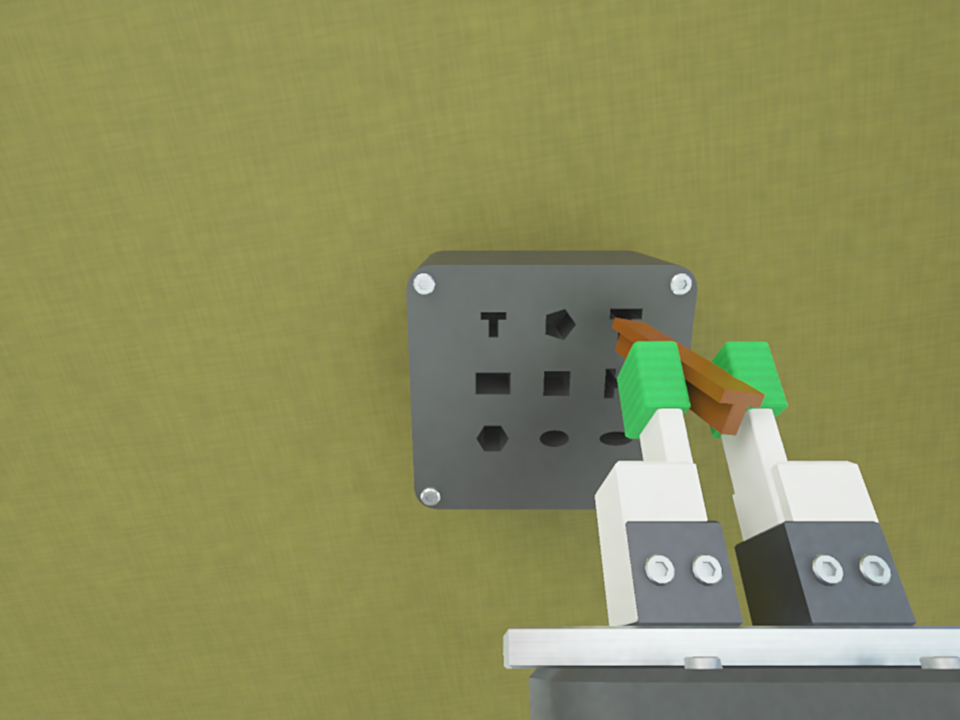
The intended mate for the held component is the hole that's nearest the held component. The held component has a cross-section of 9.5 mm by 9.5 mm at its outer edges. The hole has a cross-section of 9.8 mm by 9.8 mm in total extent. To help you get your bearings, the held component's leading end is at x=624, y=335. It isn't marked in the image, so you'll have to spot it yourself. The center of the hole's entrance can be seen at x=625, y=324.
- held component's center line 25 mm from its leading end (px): x=670, y=367
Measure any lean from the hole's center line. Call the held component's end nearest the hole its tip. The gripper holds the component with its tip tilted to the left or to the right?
The tip is tilted to the left.
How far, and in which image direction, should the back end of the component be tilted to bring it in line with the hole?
11° to the left
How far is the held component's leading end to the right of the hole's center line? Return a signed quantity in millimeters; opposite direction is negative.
-3
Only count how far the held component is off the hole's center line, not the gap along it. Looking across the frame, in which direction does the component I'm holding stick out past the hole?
To the left.
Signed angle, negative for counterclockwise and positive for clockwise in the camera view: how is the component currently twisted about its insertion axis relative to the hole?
11°
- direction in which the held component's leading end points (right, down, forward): [-0.20, -0.35, 0.92]
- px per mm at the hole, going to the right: 3.3
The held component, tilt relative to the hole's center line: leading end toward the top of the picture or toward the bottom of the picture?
up
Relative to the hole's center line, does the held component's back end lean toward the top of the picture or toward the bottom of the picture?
down
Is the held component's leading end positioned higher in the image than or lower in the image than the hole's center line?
lower
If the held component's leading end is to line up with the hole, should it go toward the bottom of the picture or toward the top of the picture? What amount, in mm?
1 mm up
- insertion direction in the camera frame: [0.00, -0.29, 0.96]
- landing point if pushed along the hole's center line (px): x=615, y=326
